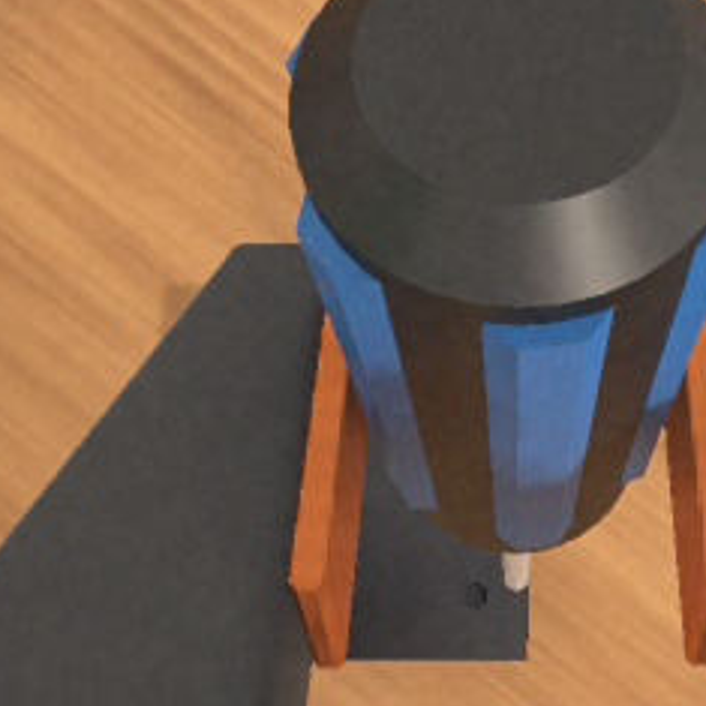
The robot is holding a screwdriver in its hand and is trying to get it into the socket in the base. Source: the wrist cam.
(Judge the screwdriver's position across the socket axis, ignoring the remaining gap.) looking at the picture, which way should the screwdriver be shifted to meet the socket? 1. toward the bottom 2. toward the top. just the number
1
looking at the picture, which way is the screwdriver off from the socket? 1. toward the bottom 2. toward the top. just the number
2
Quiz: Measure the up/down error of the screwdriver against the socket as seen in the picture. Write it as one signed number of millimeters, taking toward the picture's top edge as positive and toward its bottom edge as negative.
+2.1 mm
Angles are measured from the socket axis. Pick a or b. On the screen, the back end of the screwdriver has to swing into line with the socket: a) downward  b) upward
a
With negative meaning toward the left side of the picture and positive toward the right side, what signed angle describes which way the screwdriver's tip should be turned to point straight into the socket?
-11°
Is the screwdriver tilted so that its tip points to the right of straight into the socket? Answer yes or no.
yes
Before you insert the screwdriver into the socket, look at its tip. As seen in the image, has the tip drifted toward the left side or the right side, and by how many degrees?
The right side, 11 degrees
